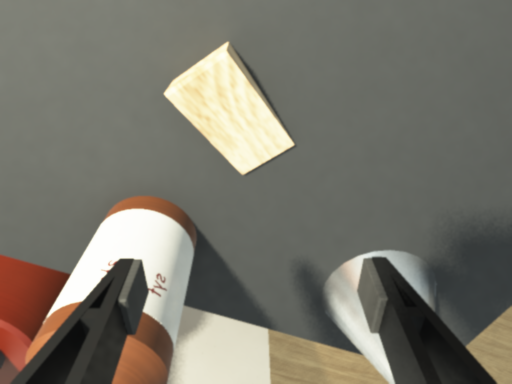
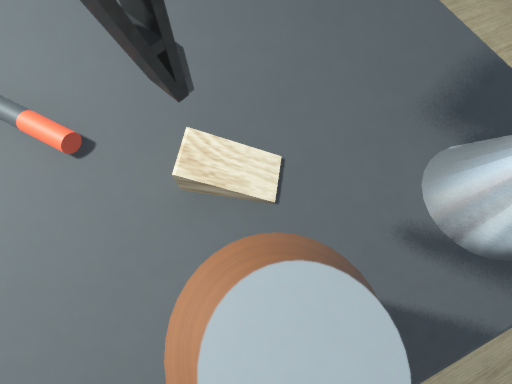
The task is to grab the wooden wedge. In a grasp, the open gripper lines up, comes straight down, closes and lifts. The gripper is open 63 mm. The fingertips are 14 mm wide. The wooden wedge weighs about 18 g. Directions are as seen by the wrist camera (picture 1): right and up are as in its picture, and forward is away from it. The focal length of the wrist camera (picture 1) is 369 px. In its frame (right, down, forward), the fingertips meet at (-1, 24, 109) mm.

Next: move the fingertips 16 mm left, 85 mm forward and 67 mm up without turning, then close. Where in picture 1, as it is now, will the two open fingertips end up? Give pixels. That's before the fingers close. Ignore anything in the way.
(163, 110) and (283, 110)

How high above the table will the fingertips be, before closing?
5 mm

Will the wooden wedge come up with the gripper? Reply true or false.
true
